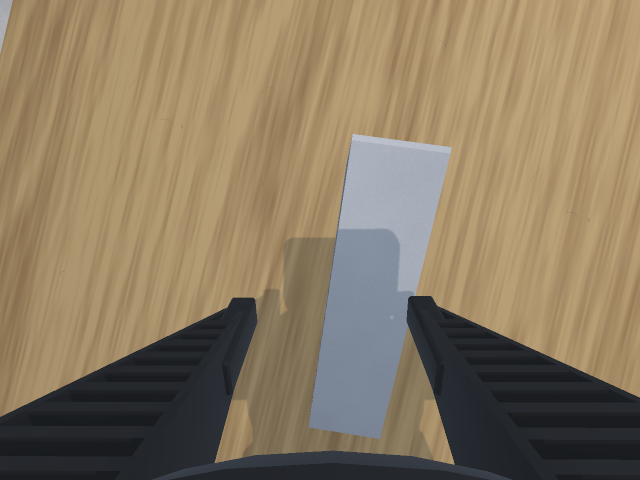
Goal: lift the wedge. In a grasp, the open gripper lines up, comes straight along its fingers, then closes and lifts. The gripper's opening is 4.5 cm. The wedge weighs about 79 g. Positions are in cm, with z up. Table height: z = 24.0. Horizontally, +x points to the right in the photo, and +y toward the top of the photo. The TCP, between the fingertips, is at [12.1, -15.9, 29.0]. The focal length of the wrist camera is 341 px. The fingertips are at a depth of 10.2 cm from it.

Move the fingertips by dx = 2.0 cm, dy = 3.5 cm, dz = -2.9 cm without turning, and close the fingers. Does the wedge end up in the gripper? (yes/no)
yes

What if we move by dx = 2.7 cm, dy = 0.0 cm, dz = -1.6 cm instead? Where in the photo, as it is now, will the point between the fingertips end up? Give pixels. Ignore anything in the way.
[411, 301]
